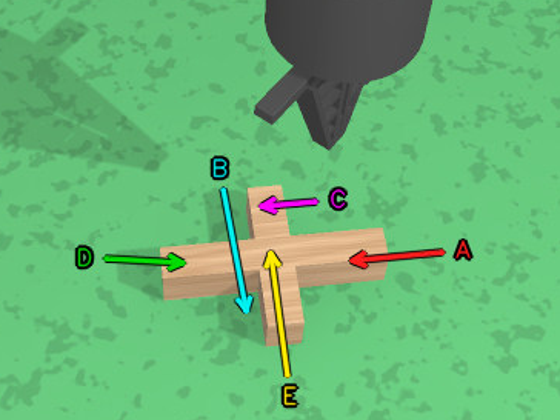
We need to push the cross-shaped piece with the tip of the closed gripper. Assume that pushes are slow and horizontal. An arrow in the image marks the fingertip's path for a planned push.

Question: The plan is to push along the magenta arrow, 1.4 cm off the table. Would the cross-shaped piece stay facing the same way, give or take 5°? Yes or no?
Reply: No

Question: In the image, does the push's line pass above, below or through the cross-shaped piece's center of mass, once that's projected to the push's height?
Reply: Above it

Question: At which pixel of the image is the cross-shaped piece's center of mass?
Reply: (273, 263)

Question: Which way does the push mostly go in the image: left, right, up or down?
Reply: left

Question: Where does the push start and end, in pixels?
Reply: From (315, 201) to (262, 206)
